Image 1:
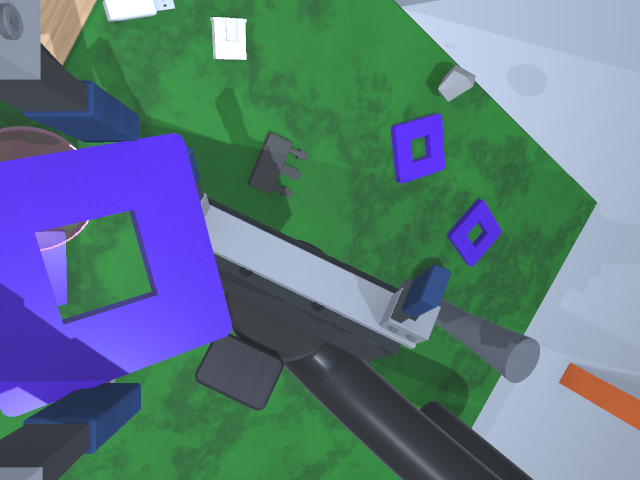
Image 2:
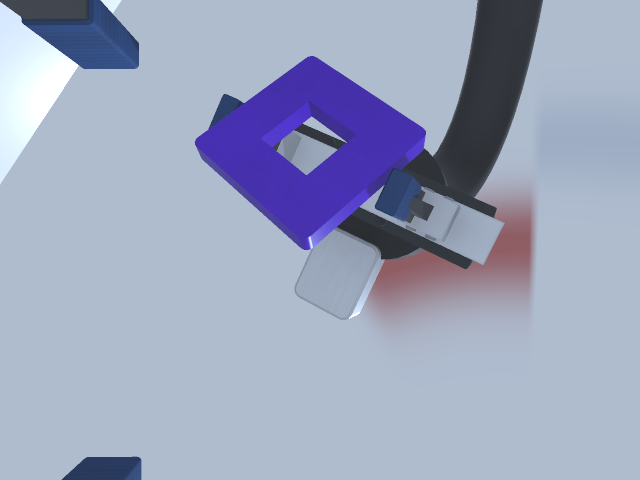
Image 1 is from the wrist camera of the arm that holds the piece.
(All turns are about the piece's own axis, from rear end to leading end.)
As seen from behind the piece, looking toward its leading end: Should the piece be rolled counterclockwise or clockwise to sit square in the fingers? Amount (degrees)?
Clockwise, 15°
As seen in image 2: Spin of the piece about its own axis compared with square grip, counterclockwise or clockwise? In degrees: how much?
Clockwise, 15°
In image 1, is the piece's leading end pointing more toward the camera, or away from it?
Away
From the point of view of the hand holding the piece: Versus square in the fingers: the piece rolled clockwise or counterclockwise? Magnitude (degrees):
Counterclockwise, 15°
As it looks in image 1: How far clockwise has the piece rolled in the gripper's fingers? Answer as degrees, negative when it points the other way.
-15
